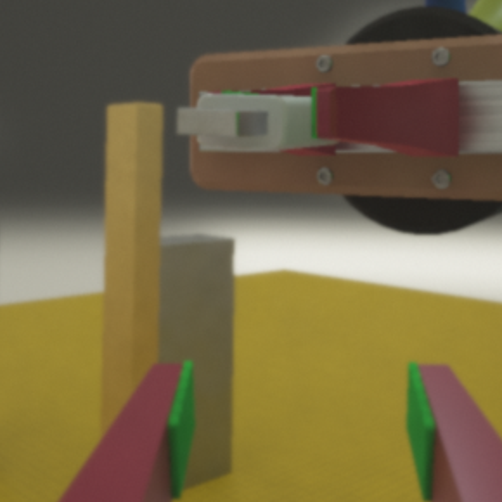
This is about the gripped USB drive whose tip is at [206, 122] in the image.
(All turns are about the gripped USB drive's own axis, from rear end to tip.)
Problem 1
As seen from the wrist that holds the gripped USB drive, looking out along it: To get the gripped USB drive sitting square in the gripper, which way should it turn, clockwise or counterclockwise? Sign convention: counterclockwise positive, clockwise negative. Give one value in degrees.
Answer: -3
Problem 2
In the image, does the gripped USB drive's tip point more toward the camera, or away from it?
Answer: Toward
